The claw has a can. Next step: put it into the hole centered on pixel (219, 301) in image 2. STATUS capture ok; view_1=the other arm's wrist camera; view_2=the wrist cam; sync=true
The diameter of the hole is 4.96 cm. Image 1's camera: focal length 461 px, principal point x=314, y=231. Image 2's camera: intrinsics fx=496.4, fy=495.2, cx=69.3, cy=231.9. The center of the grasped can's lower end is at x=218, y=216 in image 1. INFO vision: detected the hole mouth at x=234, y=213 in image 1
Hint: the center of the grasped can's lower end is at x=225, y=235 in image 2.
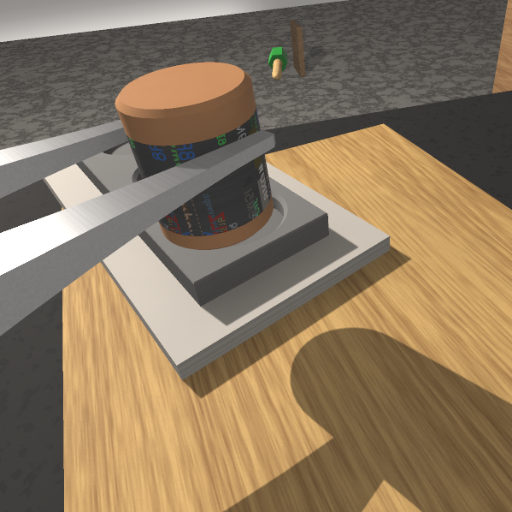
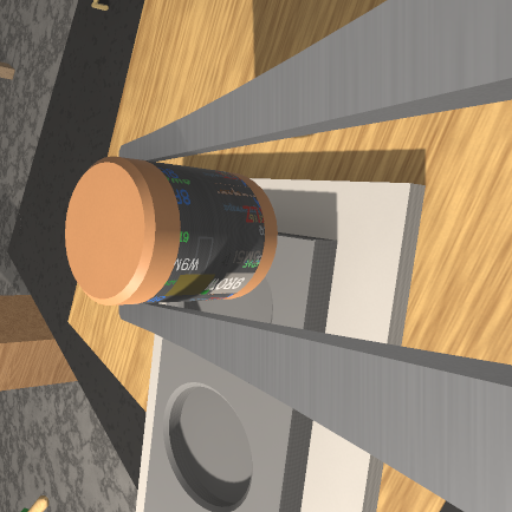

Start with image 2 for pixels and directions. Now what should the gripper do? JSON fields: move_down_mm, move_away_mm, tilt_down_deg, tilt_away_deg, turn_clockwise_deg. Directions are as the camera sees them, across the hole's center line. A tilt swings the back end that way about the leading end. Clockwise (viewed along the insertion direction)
{"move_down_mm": 25.9, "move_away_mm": 26.7, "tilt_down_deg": 0, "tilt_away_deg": 2, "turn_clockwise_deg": 0}
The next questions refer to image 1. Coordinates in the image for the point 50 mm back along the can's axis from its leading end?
x=187, y=99
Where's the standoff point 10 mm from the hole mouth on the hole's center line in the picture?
x=231, y=197
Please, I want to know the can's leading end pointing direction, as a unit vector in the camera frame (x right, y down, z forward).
[0.09, 0.78, 0.62]
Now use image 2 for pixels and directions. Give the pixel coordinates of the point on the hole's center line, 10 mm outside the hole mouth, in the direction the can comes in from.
x=202, y=302
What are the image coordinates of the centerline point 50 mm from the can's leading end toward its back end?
x=114, y=231
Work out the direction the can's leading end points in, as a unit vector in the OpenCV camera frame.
[0.85, 0.03, 0.52]
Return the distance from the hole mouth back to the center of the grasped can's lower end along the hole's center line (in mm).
24.0 mm
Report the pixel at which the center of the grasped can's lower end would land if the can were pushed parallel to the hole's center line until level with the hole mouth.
x=270, y=237
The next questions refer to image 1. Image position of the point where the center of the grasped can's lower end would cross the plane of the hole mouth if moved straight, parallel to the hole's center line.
x=229, y=261
